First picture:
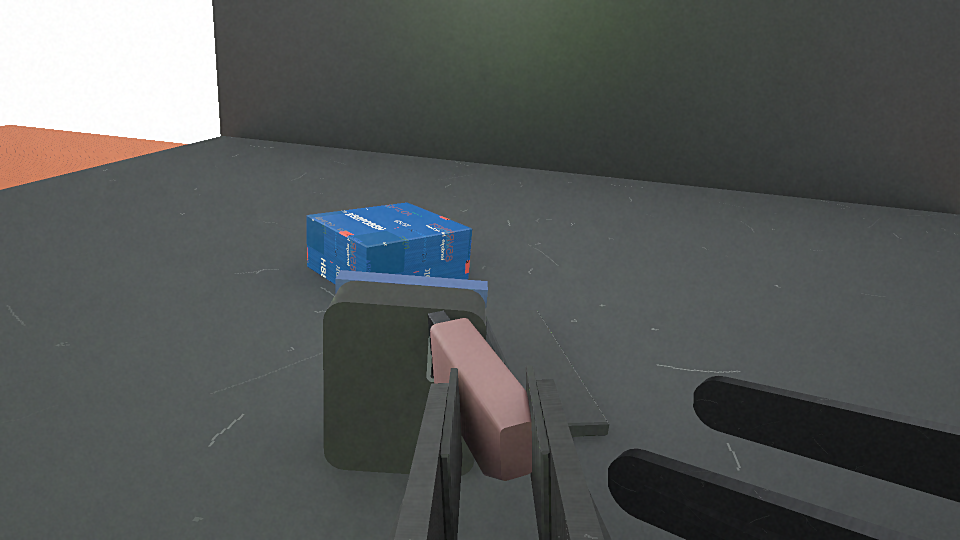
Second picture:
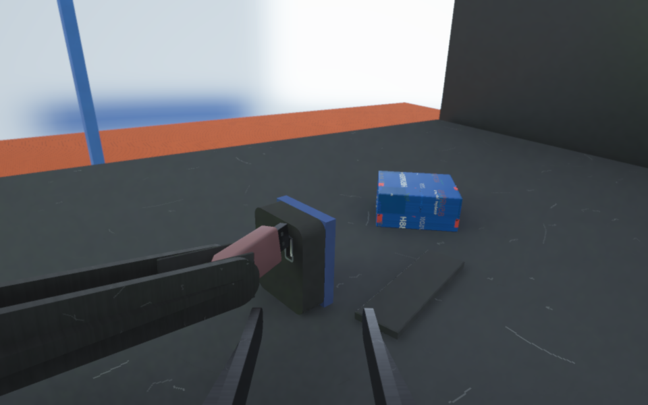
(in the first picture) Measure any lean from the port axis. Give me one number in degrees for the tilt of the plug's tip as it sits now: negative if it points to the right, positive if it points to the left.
+20°

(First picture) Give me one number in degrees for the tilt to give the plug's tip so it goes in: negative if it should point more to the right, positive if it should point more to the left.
-20°

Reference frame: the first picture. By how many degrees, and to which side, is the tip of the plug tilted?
20° to the left

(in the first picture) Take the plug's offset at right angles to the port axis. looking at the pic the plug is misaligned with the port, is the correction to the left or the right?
to the right

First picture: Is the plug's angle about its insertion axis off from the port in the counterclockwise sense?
Yes.

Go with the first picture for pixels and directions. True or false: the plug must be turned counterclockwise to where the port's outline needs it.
False

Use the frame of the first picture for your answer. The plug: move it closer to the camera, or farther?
Farther
